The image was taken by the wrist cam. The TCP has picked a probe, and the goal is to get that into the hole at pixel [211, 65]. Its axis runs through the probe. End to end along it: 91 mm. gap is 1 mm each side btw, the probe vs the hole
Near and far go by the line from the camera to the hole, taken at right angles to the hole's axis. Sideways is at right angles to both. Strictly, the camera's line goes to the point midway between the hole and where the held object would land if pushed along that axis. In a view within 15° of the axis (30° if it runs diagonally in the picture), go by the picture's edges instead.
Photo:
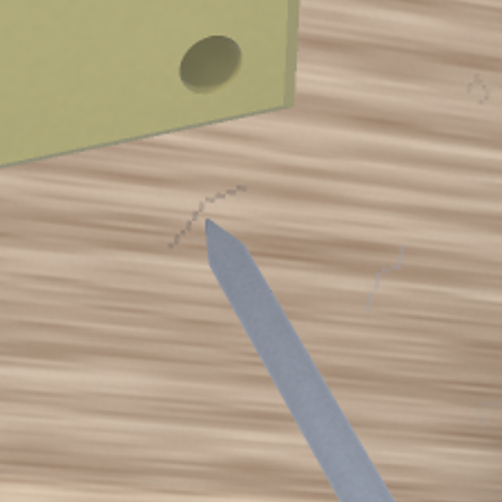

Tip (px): (207, 221)
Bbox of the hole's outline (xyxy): [179, 35, 242, 94]
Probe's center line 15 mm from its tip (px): (289, 365)
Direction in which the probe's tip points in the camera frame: [-0.35, -0.69, 0.64]
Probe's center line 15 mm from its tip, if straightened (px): (294, 374)
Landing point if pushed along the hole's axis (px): (151, 123)

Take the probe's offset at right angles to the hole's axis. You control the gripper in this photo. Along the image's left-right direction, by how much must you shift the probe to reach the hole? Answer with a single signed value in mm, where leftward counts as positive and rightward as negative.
-5.5 mm

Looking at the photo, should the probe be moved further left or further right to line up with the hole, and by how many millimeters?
Further right, 5.5 mm

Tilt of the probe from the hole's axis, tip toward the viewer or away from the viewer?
Away

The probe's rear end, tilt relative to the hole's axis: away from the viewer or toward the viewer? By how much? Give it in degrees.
3 deg toward

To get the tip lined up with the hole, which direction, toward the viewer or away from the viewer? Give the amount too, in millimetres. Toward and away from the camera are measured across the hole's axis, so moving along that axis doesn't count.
1.5 mm toward
